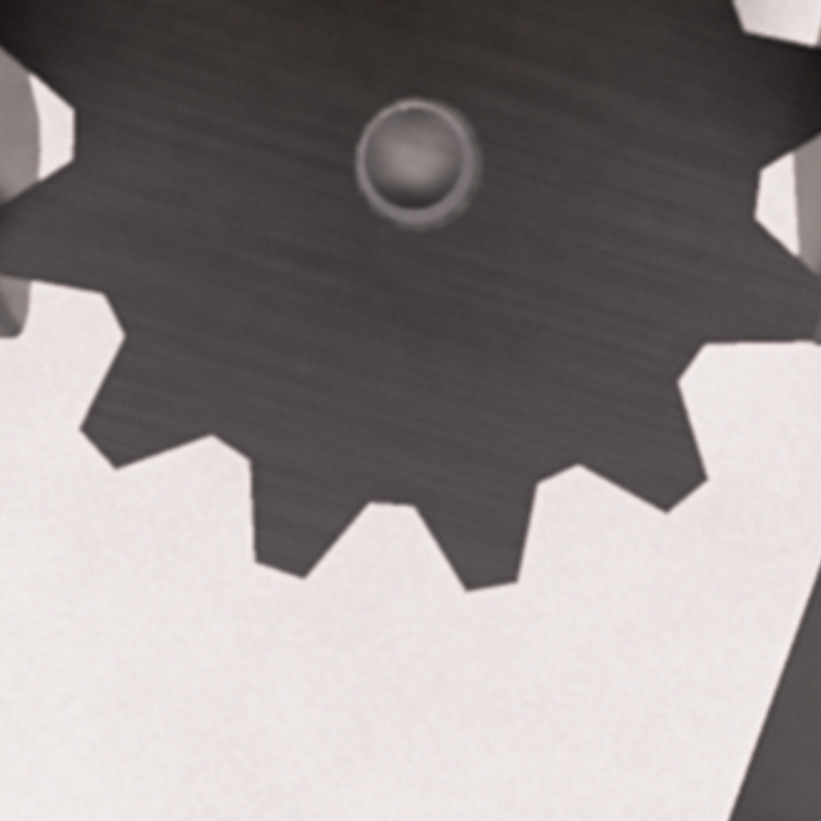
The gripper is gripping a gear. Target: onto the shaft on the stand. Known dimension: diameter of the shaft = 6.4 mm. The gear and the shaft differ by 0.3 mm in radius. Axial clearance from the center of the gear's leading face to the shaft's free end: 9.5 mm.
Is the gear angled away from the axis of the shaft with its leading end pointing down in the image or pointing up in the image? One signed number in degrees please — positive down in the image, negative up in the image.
1.1
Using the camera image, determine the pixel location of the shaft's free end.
(413, 159)
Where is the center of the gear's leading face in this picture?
(415, 163)
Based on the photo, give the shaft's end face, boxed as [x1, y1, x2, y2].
[364, 107, 462, 209]
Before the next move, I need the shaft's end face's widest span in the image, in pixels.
103
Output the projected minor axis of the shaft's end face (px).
98
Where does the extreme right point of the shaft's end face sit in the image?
(462, 159)
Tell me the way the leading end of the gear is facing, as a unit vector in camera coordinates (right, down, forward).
[-0.02, -0.30, 0.95]
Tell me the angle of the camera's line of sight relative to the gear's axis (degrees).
0.9
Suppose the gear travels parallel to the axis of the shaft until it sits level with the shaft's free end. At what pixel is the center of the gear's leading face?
(414, 158)
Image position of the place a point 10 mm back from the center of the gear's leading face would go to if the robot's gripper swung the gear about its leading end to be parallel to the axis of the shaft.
(416, 168)
